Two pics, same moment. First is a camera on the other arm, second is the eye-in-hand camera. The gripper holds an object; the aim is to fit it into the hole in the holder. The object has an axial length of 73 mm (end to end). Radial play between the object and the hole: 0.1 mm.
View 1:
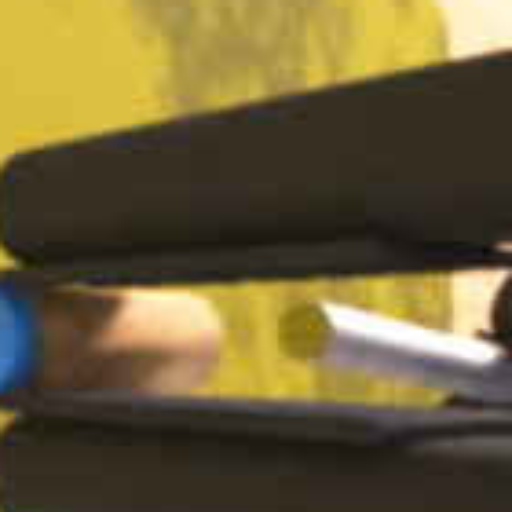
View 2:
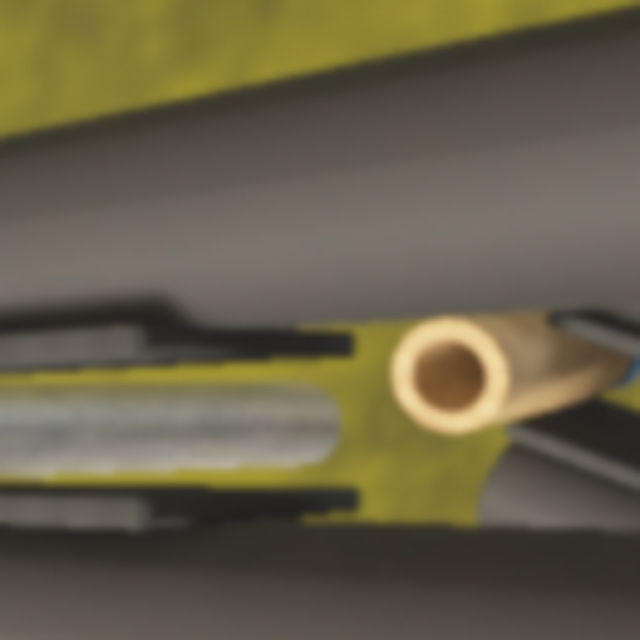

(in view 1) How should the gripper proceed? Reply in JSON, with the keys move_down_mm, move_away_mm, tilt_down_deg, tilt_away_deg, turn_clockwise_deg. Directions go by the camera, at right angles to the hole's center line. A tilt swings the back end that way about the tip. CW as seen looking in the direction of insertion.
{"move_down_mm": 1.4, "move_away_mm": -0.4, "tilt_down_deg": -7, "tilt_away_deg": -3, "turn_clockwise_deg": 0}
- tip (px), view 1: [306, 331]
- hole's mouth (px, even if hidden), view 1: [182, 343]
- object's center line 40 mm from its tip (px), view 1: [489, 375]
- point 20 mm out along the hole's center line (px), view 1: [314, 345]
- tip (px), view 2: [302, 423]
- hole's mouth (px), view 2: [448, 376]
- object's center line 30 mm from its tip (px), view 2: [33, 428]
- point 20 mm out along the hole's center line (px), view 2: [305, 409]
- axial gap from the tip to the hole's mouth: 19.2 mm
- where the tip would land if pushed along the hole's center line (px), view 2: [439, 390]
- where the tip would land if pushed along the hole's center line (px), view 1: [180, 327]
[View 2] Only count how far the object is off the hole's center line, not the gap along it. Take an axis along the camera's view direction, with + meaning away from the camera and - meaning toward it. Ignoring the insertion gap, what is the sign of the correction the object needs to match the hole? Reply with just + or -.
-
